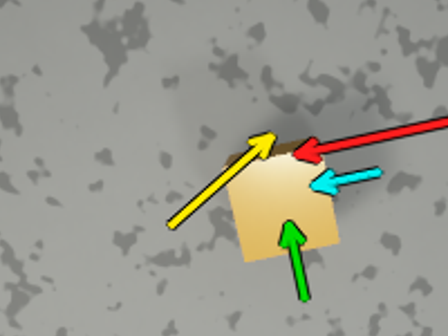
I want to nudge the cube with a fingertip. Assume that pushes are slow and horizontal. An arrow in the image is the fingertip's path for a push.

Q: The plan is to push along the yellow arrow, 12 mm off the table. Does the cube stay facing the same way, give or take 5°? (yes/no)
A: no
